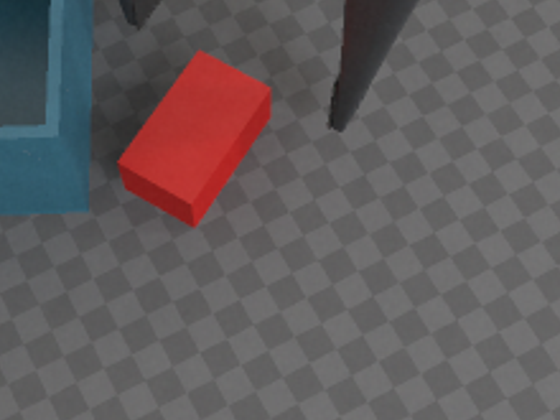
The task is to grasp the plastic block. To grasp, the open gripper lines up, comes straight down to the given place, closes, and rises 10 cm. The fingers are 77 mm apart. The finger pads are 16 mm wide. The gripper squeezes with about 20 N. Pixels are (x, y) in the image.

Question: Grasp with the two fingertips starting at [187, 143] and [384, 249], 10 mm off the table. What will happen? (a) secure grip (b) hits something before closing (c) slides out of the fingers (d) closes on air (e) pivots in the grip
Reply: b
